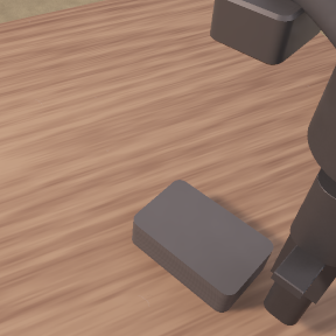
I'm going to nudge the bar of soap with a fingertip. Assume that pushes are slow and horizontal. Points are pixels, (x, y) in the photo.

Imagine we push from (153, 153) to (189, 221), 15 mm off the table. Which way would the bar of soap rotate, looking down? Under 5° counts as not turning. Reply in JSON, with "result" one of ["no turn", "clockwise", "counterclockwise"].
{"result": "no turn"}
